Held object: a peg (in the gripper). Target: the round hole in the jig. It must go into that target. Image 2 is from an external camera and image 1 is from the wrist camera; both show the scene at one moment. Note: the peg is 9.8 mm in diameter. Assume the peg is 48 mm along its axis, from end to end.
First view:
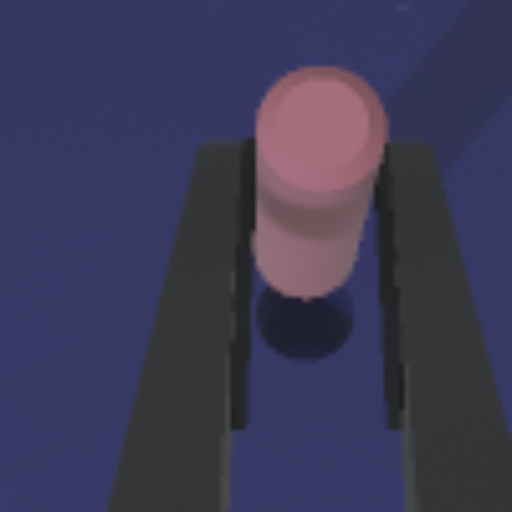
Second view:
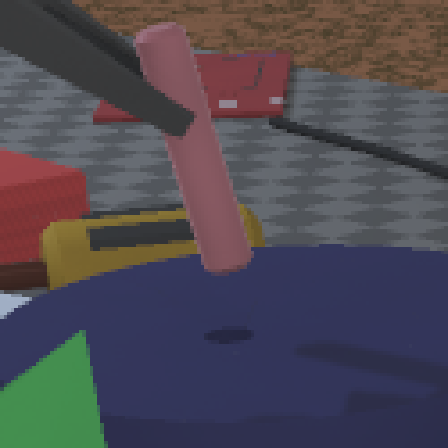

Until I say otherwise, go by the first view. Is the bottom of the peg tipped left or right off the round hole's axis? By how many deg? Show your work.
Bottom at (304, 251)
30 mm back along its center line: (314, 179)
If it were straight, that would be at (304, 114)
The difference has a component of 10.1 px right
At about 12.05 px/mm, that's 10.1 / 12.05 = 0.8 mm
Its upper end leans asin(0.8 / 30) = 2° that way, so its bottom points left
Answer: left, 2 degrees
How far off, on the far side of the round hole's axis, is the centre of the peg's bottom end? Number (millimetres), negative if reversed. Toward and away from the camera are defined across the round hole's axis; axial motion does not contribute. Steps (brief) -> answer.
The first view: bottom at (304, 251), round hole at (305, 314)
The second view: bottom at (230, 268), round hole at (229, 335)
Let g be the gap along the axis, d the offset away from the first view's camera, and s the offset to the right in the first view
s ≈ 0.0 mm
In the first view it looks 6.1 mm out along the axis: 0.35 g + 0.94 d = 6.1
In the second view it looks 13.1 mm out along the axis: 0.95 g - 0.04 d - 0.3 s = 13.1
Solving: g = 13.8 mm, d = 1.3 mm
Answer: 1.3
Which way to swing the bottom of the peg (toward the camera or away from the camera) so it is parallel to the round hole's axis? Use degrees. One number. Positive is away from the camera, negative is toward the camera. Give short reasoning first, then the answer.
If it were straight, the peg would be seen about 22° from end-on
It's seen about 12° from end-on
Its upper end leans 22 - 12 = 10° toward the camera, so its bottom points away from the camera
Answer: -10
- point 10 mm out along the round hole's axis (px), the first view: (305, 278)
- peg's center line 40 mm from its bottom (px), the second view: (170, 69)
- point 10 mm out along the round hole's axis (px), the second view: (225, 286)
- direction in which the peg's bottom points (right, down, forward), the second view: [0.19, 0.88, 0.43]
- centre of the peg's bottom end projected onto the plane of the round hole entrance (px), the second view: (236, 335)
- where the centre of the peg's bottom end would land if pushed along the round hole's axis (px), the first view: (304, 302)
